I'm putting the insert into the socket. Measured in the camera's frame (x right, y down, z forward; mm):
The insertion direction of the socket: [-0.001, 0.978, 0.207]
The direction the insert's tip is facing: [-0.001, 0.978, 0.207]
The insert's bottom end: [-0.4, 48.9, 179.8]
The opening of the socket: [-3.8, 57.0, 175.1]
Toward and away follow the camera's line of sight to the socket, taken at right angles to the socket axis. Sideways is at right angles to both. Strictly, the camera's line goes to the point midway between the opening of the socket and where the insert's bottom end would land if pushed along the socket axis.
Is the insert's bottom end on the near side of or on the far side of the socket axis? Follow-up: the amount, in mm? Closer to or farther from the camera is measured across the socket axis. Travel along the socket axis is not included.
Far side, 6.2 mm
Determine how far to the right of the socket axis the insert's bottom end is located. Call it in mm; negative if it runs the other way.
3.5
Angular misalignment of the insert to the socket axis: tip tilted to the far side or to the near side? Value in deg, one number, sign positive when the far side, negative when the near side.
0
